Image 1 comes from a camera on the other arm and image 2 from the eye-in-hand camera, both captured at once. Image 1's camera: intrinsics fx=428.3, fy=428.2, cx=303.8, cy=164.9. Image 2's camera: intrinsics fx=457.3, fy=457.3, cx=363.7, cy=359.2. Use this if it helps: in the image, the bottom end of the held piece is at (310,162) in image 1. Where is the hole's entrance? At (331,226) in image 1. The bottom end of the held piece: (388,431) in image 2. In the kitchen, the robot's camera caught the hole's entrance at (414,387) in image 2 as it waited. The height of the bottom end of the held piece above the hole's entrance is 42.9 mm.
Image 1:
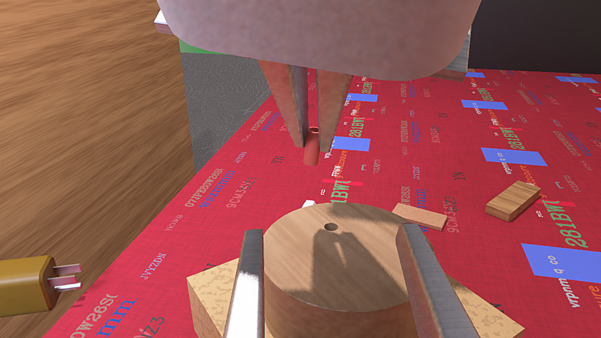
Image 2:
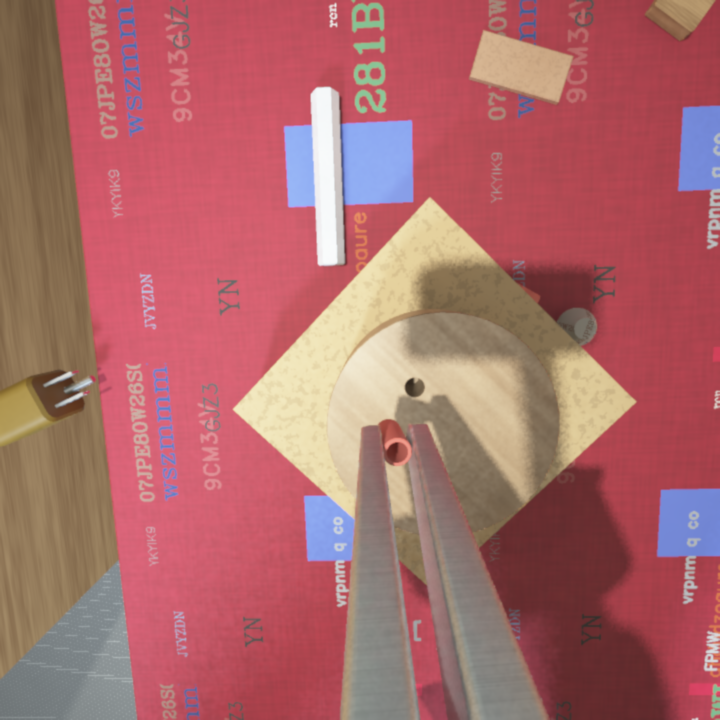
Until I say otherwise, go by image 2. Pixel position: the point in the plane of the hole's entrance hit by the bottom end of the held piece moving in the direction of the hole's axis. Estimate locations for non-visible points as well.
(386,400)
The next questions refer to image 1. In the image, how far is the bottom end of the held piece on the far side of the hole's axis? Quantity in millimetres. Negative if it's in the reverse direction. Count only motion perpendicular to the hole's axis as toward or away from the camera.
-3.2
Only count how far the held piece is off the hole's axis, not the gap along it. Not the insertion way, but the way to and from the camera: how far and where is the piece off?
3.2 mm too close to the camera
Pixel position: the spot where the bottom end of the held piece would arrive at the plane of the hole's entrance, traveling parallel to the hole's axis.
(310,229)
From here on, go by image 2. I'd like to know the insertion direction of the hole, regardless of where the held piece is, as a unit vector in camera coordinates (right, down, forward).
[0.03, -0.14, 0.99]
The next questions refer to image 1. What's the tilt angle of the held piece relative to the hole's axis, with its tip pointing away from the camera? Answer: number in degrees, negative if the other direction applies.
2
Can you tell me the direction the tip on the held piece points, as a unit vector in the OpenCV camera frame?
[-0.11, 0.88, 0.47]
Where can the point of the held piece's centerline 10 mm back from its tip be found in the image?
(312,145)
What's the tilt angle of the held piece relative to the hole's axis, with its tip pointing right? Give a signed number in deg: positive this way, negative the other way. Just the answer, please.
-6
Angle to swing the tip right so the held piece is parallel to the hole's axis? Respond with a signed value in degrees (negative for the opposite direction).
6
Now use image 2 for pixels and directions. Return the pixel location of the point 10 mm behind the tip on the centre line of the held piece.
(392,441)
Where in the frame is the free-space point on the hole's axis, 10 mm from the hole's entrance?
(416,392)
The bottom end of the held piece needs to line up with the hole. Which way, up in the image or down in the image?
Up
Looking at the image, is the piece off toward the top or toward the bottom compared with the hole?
It's off toward the bottom of the image.
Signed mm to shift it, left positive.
-11.4 mm
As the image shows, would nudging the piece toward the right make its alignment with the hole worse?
No
